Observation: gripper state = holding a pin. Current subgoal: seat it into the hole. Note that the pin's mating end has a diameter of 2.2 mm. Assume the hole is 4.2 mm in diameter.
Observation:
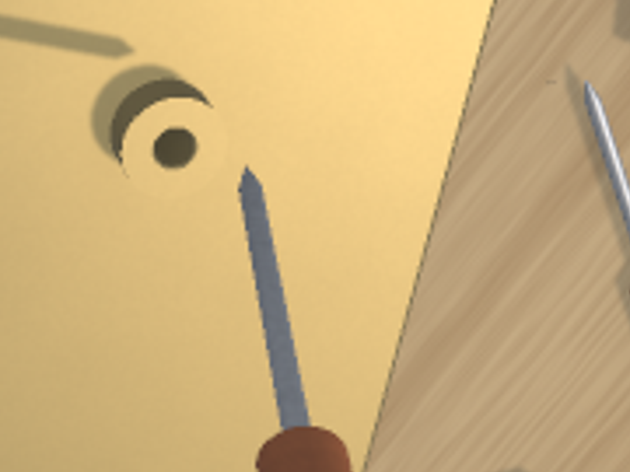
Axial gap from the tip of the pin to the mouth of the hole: 11.5 mm
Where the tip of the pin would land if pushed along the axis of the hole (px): (211, 119)
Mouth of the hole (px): (174, 148)
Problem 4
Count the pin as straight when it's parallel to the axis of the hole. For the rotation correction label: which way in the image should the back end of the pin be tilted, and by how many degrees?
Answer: Right, 11°
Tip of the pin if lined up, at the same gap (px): (207, 199)
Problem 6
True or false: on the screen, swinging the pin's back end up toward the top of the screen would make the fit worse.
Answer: False
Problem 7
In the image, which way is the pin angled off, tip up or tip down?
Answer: Tip up
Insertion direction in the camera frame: [-0.24, -0.26, 0.93]
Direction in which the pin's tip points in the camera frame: [-0.05, -0.45, 0.89]
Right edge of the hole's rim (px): (195, 146)
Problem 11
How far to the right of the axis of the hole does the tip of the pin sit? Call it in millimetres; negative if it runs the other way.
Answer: +3.7
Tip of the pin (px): (246, 167)
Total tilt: 15°
